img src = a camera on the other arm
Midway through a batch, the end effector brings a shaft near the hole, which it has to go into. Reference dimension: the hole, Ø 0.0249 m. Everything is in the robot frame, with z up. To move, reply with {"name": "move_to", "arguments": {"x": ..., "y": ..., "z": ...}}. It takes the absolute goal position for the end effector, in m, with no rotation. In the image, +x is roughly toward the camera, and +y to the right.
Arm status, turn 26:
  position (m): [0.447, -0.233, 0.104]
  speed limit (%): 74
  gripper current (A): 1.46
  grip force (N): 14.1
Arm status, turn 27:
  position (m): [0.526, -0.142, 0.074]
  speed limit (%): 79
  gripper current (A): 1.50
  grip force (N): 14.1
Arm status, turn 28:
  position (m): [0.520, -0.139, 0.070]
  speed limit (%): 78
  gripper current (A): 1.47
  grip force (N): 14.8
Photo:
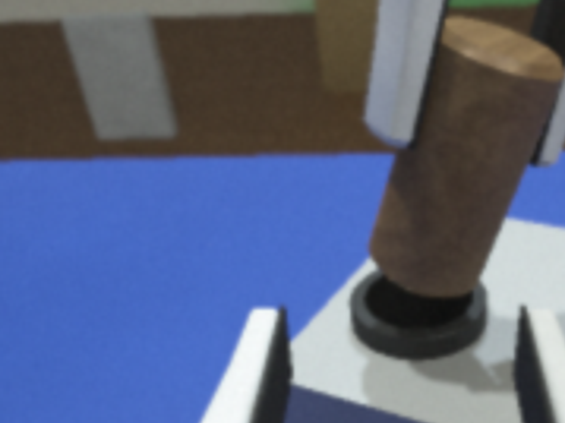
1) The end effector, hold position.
{"name": "move_to", "arguments": {"x": 0.520, "y": -0.139, "z": 0.070}}

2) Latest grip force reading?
14.8 N

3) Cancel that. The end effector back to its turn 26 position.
{"name": "move_to", "arguments": {"x": 0.447, "y": -0.233, "z": 0.104}}
